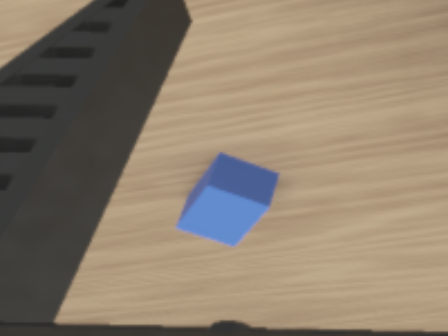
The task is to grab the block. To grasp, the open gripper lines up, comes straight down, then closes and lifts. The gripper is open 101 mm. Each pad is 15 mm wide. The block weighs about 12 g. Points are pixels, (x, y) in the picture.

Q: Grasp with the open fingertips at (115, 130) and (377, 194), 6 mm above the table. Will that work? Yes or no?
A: No
